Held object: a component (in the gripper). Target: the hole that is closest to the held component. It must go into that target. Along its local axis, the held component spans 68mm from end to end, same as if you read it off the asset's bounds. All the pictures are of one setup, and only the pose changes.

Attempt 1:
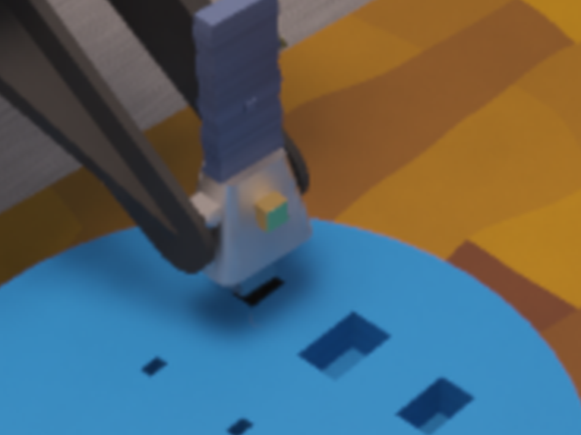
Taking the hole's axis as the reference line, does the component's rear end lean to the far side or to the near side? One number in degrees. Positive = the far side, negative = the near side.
+1

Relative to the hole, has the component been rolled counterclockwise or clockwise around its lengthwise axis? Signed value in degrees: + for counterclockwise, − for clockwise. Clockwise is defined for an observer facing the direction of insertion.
-5

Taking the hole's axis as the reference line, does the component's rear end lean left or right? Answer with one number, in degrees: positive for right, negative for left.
-2

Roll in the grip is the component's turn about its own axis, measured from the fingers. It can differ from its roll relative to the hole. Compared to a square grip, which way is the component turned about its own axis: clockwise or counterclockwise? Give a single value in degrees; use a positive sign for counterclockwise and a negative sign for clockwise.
-5

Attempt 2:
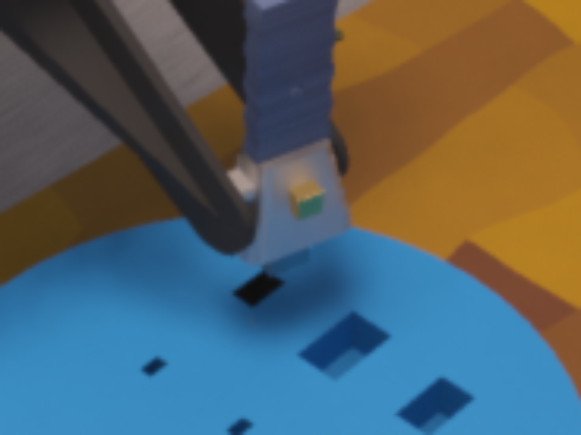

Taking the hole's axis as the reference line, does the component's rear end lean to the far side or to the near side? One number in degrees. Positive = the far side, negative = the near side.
-1

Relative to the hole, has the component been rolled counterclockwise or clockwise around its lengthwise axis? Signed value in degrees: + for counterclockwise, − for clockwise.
-17

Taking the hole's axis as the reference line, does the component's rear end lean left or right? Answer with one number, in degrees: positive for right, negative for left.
+1

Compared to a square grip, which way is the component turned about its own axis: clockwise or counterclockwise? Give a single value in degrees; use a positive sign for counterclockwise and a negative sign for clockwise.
-17

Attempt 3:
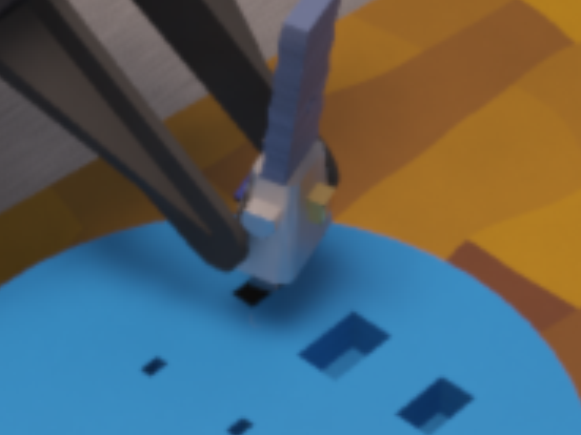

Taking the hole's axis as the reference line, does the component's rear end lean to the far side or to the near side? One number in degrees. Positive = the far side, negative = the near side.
0

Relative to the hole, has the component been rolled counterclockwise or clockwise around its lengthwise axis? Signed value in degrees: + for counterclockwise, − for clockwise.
+19

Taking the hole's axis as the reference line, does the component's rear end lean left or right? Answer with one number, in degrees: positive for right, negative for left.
+6

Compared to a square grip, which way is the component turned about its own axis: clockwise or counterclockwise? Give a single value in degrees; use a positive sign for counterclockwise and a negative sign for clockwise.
+19

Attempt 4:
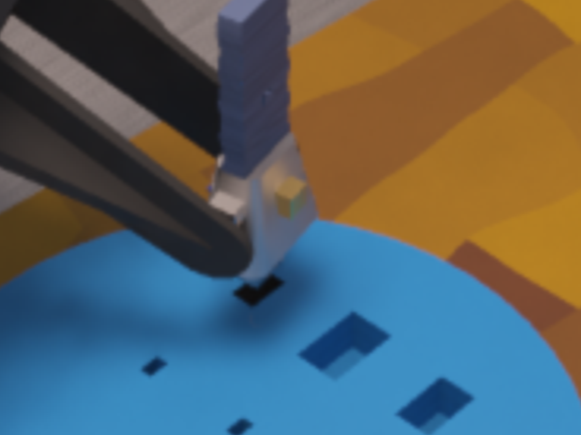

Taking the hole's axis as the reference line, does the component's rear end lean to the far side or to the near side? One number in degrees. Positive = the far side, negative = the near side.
-1

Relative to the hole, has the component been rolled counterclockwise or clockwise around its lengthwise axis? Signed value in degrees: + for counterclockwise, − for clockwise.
+11

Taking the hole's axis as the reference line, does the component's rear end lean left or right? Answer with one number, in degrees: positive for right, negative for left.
0

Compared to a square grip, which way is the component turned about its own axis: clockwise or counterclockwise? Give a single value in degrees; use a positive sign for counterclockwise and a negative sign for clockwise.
-12

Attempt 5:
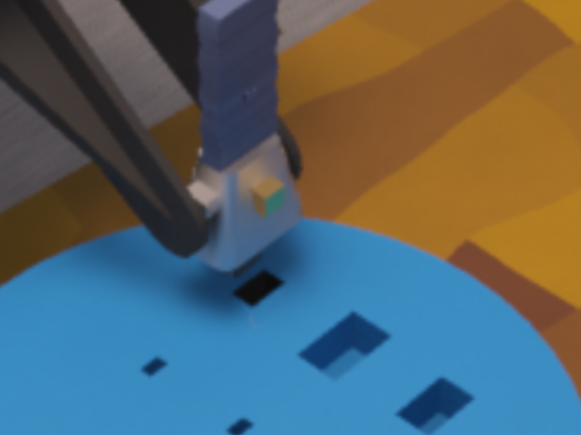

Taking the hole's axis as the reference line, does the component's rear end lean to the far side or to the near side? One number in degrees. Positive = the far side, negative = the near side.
-1

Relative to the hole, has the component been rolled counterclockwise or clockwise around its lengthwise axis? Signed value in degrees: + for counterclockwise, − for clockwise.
0

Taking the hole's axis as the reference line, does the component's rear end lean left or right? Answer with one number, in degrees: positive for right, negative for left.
0

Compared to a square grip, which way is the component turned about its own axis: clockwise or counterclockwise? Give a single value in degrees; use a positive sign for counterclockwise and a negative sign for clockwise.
0

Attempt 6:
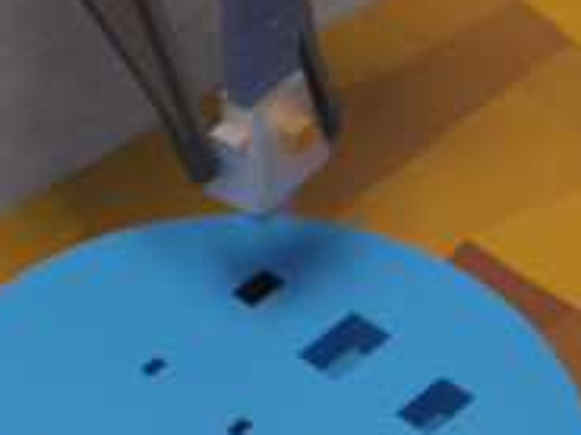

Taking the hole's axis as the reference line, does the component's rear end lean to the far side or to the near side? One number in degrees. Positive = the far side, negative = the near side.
+1

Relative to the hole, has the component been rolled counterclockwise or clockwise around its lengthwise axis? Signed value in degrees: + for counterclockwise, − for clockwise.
+4

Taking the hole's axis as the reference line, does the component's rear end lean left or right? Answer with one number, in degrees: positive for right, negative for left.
-2

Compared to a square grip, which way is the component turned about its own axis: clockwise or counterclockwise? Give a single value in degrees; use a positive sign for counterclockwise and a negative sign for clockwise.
+24

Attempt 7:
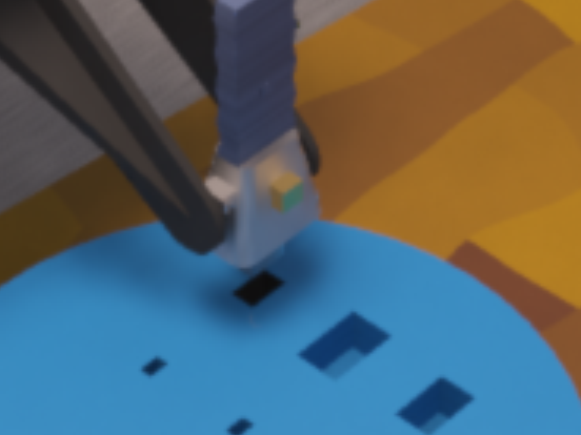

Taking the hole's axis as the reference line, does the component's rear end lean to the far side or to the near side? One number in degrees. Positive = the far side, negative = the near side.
0

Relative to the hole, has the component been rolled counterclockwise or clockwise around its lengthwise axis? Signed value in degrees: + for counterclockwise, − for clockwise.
0

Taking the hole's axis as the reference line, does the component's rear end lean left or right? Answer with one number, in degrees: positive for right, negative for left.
0

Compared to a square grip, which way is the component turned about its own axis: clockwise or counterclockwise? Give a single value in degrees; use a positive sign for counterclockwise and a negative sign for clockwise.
0
